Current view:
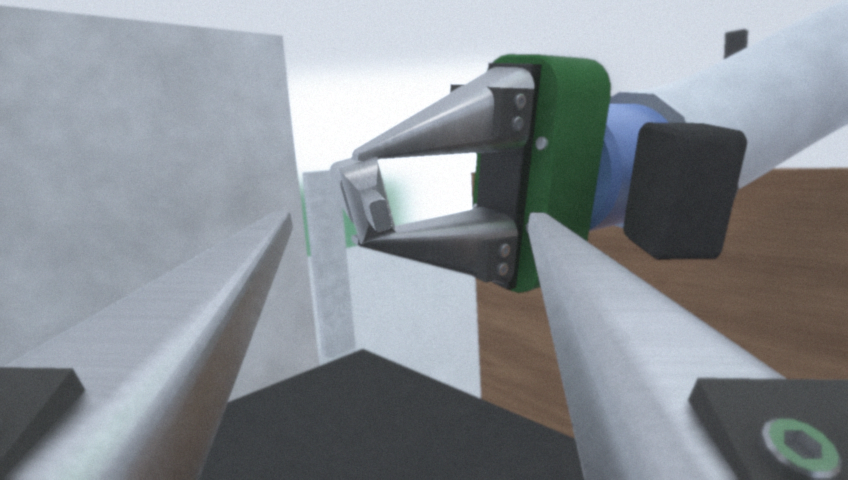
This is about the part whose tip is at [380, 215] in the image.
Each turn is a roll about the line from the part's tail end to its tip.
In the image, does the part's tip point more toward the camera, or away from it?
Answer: toward
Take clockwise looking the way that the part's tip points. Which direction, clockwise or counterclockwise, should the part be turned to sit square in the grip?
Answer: counterclockwise
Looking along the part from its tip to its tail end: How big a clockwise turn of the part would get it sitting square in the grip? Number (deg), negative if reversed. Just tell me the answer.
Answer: 15
